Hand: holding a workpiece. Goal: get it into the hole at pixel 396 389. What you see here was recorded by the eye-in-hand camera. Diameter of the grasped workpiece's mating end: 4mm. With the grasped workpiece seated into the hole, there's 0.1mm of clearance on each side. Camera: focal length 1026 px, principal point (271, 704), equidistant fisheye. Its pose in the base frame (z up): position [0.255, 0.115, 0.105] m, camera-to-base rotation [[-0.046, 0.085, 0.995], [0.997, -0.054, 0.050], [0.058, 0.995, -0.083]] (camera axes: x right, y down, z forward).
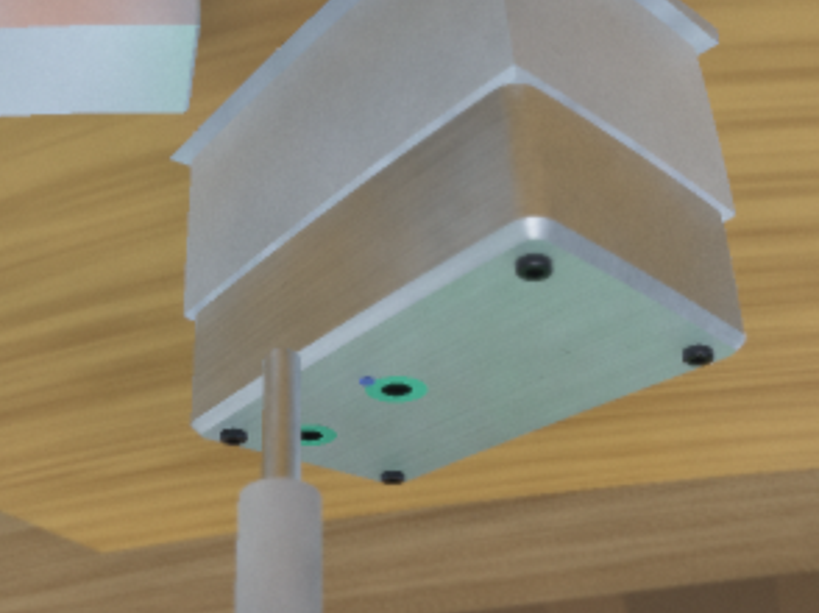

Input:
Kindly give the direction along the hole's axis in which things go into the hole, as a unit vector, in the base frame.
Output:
[0.04, 0.07, -1.00]
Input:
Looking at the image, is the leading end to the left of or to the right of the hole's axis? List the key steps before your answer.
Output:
Leading end at (282, 355), hole at (396, 389)
Gap along the axis ≈ 6.8 mm
Pushed straight in, it lands at (282, 301)
Its miss has a component of 111.4 px to the left
Scale that way ≈ 8.28 px/mm
Offset = 111.4 / 8.28 = 13.5 mm
So: Left
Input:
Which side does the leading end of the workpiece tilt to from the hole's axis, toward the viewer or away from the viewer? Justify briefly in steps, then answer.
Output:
If it were straight, the workpiece would be seen about 63° from end-on
It's seen about 53° from end-on
Its back end leans 63 - 53 = 10° toward the viewer, so its leading end points away from the viewer
So: Away
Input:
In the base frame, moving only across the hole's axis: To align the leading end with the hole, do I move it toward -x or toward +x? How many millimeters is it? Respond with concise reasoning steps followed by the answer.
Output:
Move to the right ≈ 13.4 mm, along [-0.12, 0.99, 0.06]
Move away from the viewer ≈ 23.8 mm, along [0.99, 0.12, 0.05]
x: 13.4 × -0.12 + 23.8 × 0.99 = 22.0 mm
So: +x, 22.0 mm
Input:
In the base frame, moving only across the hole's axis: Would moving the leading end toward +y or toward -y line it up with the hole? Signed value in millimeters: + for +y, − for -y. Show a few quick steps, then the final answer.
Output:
Move to the right ≈ 13.4 mm, along [-0.12, 0.99, 0.06]
Move away from the viewer ≈ 23.8 mm, along [0.99, 0.12, 0.05]
y: 13.4 × 0.99 + 23.8 × 0.12 = 16.1 mm
So: 16.1
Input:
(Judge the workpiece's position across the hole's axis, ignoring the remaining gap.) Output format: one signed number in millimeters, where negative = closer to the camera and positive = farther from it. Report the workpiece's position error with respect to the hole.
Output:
-23.8
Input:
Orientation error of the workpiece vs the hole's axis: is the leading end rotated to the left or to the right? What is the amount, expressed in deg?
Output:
0 deg
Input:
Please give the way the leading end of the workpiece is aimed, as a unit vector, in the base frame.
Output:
[0.22, 0.08, -0.97]
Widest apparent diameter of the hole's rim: 32 px
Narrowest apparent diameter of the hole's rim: 13 px
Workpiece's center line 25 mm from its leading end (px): (279, 561)
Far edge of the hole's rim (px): (395, 396)
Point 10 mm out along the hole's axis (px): (398, 459)
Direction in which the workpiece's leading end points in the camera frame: [0.02, -0.95, 0.31]
